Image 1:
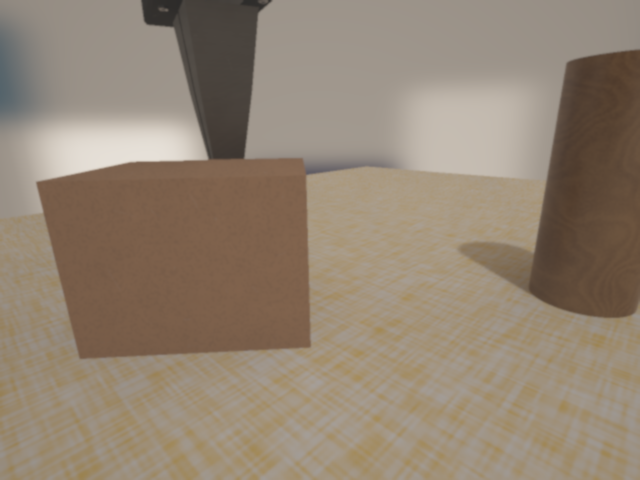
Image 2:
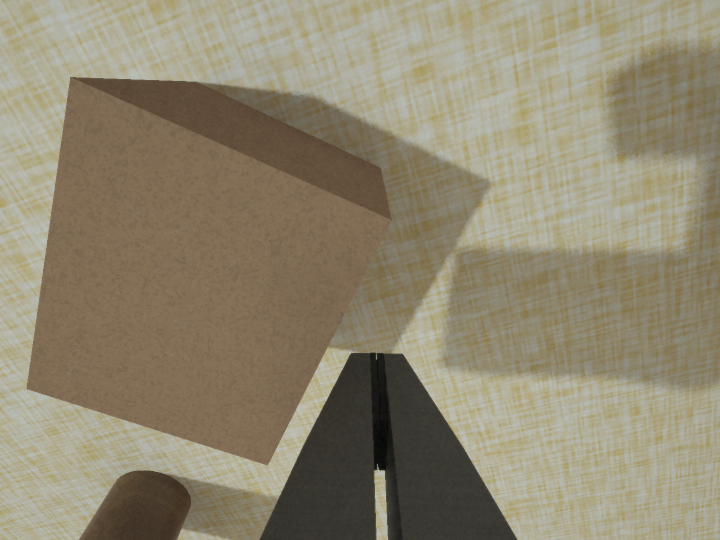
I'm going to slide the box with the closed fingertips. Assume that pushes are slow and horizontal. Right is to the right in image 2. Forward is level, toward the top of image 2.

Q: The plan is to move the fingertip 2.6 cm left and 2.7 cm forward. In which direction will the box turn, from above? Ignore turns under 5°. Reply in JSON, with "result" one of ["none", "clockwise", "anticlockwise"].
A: {"result": "anticlockwise"}
